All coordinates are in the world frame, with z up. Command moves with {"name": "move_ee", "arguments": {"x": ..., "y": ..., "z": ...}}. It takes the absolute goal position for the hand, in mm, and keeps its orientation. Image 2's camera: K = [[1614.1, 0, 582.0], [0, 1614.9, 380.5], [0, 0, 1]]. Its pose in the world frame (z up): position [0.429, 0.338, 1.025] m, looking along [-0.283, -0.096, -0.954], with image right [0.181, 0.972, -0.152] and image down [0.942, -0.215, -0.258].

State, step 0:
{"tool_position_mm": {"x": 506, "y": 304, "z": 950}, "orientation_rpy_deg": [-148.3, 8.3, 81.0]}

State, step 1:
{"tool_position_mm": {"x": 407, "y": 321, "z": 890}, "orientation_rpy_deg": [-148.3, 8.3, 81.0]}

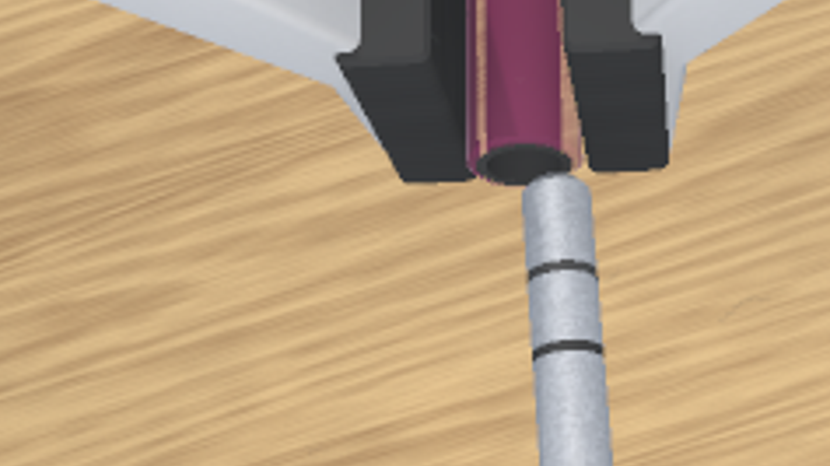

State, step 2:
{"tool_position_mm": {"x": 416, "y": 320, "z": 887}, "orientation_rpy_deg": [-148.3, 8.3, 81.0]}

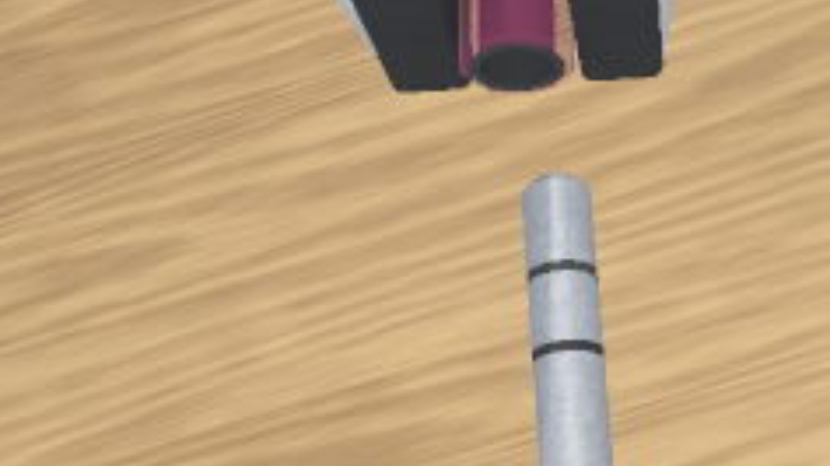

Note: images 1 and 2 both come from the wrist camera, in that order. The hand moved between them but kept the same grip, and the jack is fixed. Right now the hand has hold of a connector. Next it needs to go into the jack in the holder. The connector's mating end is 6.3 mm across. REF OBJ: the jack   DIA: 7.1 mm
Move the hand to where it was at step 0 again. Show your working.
Now at {"x": 416, "y": 320, "z": 887}
Move by {"x": 90, "y": -16, "z": 63}
x: 416 + 90 = 506
y: 320 - 16 = 304
z: 887 + 63 = 950
So: {"name": "move_ee", "arguments": {"x": 506, "y": 304, "z": 950}}
